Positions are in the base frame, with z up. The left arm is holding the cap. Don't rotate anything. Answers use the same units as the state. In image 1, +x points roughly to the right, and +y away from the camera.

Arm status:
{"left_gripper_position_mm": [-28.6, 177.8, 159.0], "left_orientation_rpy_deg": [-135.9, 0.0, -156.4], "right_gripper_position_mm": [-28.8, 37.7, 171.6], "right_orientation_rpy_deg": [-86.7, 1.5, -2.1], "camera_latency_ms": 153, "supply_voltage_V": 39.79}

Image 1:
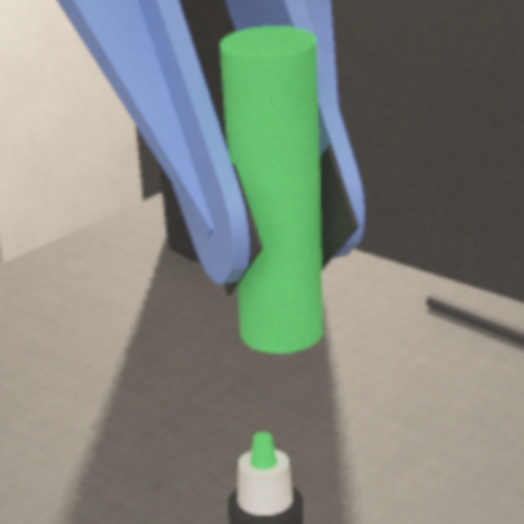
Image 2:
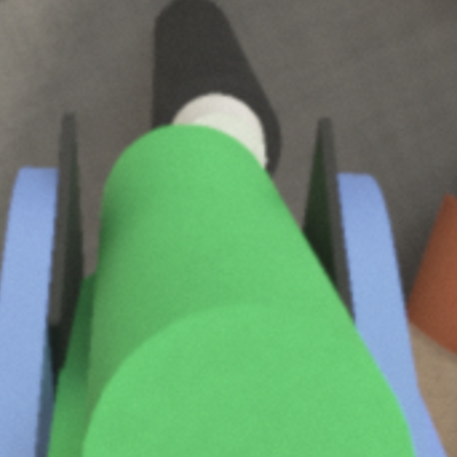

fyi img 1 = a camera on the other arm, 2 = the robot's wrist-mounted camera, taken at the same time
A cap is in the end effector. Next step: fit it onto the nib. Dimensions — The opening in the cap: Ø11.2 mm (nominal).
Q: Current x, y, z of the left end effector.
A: [-28.6, 177.8, 159.0]
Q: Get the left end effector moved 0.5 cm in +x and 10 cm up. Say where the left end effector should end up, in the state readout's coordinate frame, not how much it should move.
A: [-23.6, 177.8, 259.0]
